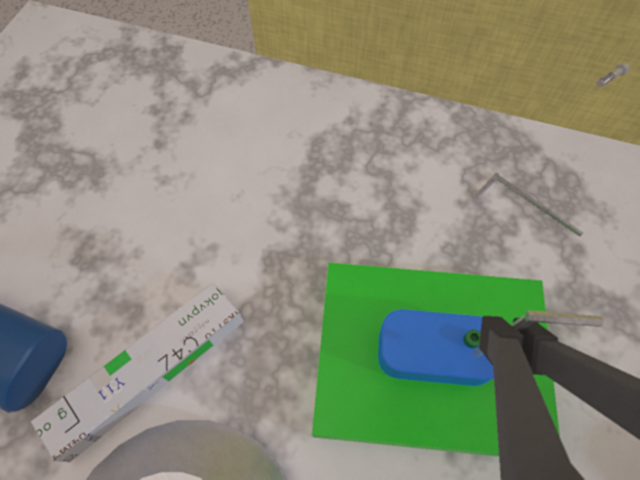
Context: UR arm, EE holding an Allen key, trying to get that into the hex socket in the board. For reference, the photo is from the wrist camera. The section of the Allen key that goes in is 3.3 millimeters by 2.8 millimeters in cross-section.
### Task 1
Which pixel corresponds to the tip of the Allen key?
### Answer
(476, 353)
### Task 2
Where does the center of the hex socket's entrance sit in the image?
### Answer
(474, 337)
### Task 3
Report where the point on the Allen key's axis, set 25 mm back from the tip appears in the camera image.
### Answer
(497, 339)
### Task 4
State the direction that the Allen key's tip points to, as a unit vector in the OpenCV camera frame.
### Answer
[0.00, 0.41, 0.91]
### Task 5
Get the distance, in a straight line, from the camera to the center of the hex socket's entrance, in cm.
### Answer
21.8 cm
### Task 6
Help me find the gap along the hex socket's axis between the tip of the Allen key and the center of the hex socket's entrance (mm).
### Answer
8.3
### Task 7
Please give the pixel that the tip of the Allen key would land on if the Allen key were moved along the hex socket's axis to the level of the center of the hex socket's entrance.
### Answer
(470, 358)
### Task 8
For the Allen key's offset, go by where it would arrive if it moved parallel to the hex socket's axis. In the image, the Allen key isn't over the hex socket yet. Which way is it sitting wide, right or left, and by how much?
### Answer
Left, 2.9 mm
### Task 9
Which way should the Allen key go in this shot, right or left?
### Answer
It should go right.
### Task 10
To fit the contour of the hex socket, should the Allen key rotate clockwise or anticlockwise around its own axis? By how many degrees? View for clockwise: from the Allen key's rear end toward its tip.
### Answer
Unclear from this view: somewhere between 17° clockwise and 14° anticlockwise. I'd look again from closer, or from another side.
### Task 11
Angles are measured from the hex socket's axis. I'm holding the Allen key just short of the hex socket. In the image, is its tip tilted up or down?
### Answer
Up
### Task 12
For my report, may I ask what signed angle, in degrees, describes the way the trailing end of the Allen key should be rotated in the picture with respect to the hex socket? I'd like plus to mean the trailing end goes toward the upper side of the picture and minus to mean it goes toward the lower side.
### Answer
+2°
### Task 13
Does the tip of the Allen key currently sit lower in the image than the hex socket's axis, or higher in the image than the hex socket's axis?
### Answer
lower
